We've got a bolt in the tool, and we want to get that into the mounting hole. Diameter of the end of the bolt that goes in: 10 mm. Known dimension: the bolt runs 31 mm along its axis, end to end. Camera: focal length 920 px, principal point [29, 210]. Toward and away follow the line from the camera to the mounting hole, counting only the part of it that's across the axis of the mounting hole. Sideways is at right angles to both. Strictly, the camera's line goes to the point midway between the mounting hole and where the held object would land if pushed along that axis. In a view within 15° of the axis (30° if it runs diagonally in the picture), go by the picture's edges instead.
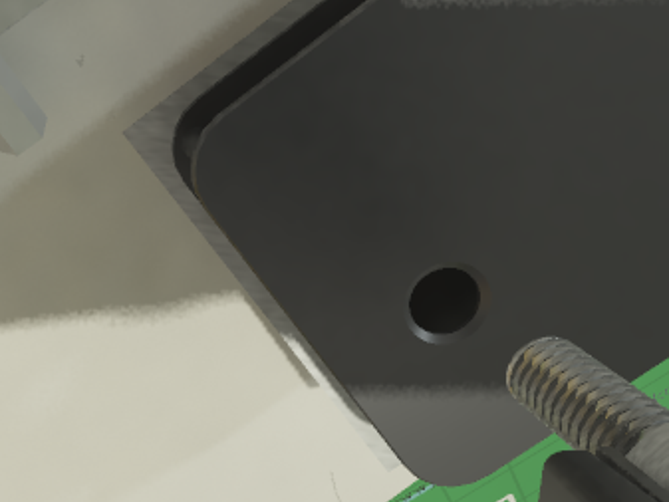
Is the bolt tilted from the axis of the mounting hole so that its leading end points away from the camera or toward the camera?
Toward
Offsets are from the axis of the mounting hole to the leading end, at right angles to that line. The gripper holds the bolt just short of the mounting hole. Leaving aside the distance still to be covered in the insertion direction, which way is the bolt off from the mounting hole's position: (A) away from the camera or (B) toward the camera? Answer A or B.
A
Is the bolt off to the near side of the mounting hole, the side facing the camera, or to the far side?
far
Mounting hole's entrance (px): [447, 303]
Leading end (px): [541, 369]
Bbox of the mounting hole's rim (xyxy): [411, 269, 483, 336]
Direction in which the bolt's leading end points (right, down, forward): [-0.09, -0.31, 0.95]
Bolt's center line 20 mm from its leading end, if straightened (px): [644, 450]
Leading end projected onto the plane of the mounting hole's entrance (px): [458, 305]
